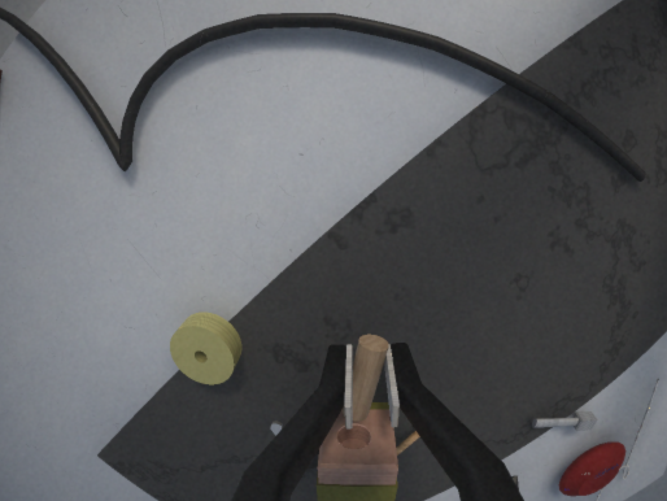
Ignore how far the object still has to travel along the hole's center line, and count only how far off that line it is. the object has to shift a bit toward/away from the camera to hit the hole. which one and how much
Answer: toward, 13.4 mm
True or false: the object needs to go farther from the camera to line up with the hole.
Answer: False
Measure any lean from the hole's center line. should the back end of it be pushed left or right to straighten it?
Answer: left
